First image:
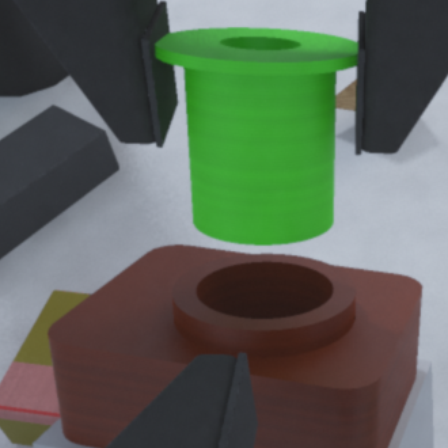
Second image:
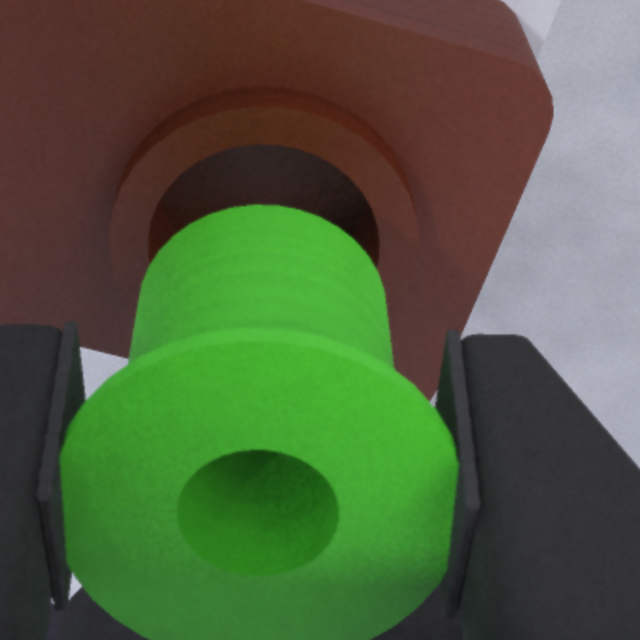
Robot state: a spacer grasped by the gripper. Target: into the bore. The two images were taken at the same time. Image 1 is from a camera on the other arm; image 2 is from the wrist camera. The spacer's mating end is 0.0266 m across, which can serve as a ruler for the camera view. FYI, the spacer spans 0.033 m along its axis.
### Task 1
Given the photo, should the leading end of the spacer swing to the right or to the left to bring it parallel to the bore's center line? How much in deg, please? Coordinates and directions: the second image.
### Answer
0°
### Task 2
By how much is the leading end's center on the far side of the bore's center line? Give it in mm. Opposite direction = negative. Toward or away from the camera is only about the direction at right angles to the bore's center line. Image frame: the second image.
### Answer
-0.1
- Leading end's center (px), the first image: [264, 219]
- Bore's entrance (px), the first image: [265, 288]
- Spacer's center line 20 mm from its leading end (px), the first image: [262, 115]
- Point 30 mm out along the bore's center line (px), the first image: [262, 139]
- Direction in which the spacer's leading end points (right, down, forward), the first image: [-0.06, 0.89, 0.44]
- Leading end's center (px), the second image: [262, 314]
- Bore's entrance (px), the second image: [263, 249]
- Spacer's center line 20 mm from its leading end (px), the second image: [259, 427]
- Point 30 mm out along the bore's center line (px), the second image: [260, 400]
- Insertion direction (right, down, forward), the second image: [0.01, -0.49, 0.87]
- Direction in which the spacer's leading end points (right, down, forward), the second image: [0.01, -0.49, 0.87]
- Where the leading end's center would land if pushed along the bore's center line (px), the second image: [263, 248]
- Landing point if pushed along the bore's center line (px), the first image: [265, 288]
